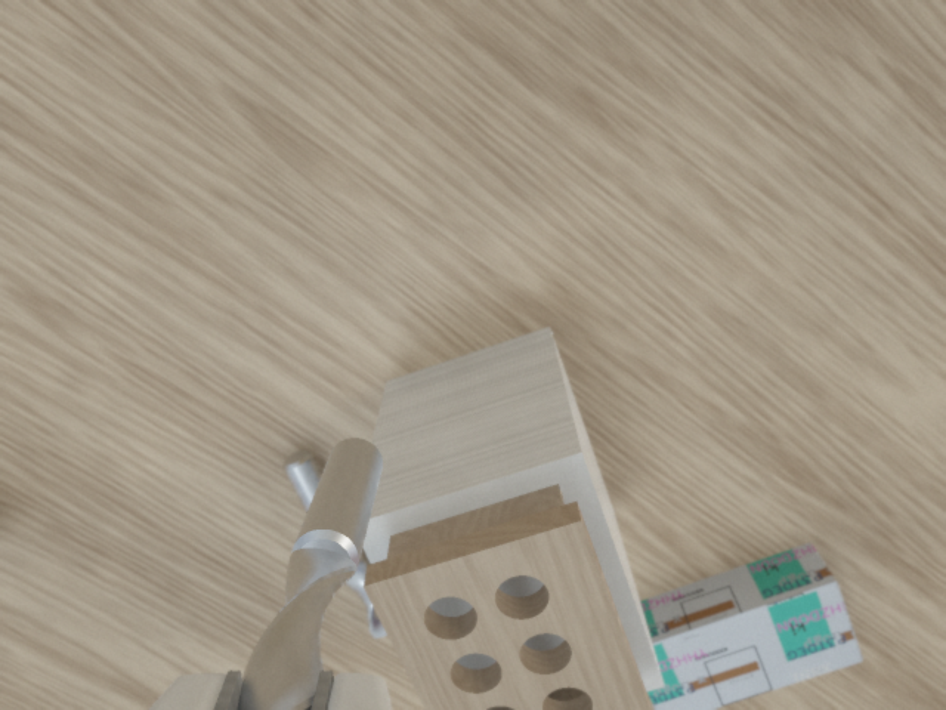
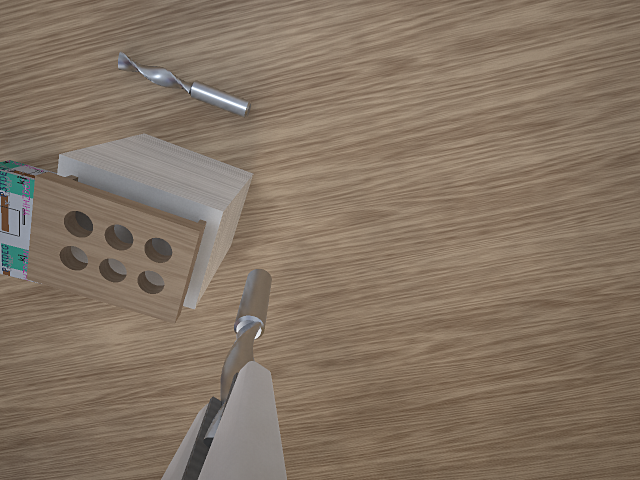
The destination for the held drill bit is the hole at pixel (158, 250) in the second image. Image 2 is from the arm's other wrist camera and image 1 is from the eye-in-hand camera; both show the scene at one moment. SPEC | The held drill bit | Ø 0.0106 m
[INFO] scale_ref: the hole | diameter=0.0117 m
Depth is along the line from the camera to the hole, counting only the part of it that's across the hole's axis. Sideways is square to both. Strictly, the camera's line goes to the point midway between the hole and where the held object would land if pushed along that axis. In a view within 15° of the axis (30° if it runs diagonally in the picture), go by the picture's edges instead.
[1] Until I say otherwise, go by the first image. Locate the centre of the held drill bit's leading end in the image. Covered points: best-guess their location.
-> (356, 460)
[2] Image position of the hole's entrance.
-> (450, 618)
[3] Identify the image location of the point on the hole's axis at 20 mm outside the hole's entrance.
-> (447, 688)
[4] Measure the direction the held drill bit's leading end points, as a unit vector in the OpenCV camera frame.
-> [0.01, -0.33, 0.94]
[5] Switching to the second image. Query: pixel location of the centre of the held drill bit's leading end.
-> (259, 278)
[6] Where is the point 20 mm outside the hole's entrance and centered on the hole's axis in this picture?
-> (136, 272)
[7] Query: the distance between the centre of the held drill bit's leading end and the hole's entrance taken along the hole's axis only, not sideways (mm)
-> 1 mm
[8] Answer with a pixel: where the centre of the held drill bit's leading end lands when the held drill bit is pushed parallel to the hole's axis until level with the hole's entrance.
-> (260, 276)
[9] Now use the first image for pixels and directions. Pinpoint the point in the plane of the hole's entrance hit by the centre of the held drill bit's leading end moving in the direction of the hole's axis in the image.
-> (357, 456)
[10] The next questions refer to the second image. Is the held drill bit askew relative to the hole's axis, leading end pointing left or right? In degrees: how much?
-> Left, 3°
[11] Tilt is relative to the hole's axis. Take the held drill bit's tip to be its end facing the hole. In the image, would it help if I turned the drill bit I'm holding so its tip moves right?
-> Yes
